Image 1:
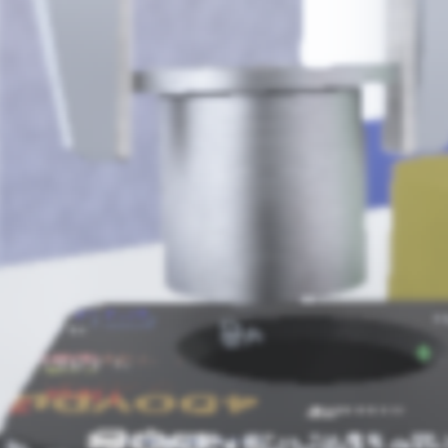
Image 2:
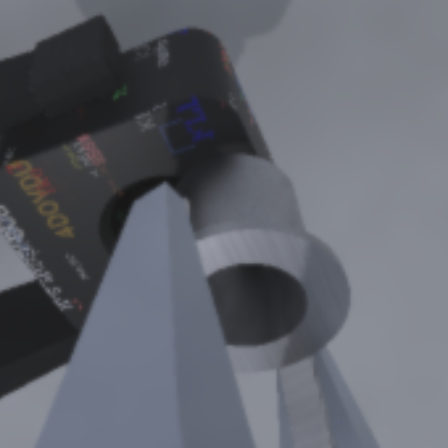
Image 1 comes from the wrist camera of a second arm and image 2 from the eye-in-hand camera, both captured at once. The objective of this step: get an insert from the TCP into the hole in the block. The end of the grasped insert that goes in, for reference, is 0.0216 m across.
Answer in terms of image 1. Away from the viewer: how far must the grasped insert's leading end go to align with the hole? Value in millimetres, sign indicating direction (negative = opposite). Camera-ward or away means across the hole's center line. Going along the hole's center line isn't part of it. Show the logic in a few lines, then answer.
Image 1: leading end at (266, 279), hole at (312, 346)
Image 2: leading end at (233, 205), hole at (168, 229)
Let g be the gap along the axis, d the offset away from image 1's camera, and s the offset to the right in image 1
s ≈ -4.7 mm
In image 1 it looks 7.0 mm out along the axis: 0.97 g + 0.25 d + 0.01 s = 7.0
In image 2 it looks 11.4 mm across the axis (right is positive): 0.95 d + 0.3 s = 11.4
Solving: g = 3.8 mm, d = 13.5 mm
Answer: -13.5
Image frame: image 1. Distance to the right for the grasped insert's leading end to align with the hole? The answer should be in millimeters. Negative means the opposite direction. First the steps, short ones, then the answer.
Leading end at (266, 279), hole at (312, 346)
Gap along the axis ≈ 3.7 mm
Pushed straight in, it lands at (265, 313)
Its miss has a component of 46.4 px to the left
Scale that way ≈ 9.93 px/mm
Offset = 46.4 / 9.93 = 4.7 mm
Answer: +4.7
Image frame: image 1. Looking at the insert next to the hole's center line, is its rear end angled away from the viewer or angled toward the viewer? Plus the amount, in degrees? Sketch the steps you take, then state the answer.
If it were straight, the insert would be seen about 79° from end-on
It's seen about 78° from end-on
Its rear end leans 79 - 78 = 1° toward the viewer, so its leading end points away from the viewer
Answer: 1° toward
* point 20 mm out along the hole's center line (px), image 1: (314, 134)
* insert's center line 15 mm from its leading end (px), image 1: (261, 139)
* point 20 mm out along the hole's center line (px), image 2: (172, 317)
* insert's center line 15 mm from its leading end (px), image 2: (242, 268)
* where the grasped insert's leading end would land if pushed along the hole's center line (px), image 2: (230, 191)
